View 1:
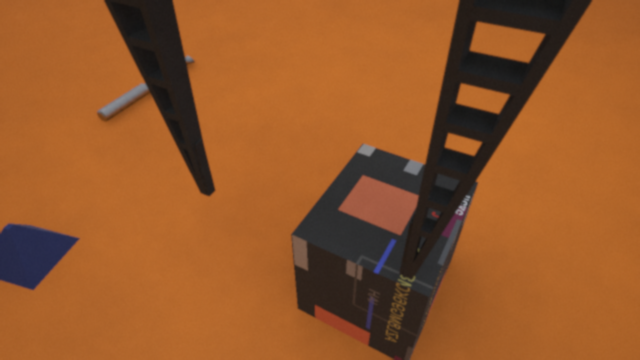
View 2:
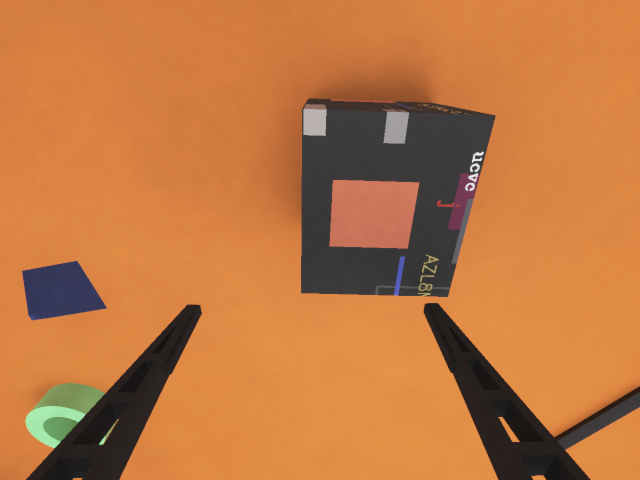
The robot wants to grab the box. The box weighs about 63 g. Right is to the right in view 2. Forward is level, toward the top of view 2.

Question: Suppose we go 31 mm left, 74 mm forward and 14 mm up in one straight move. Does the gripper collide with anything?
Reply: No
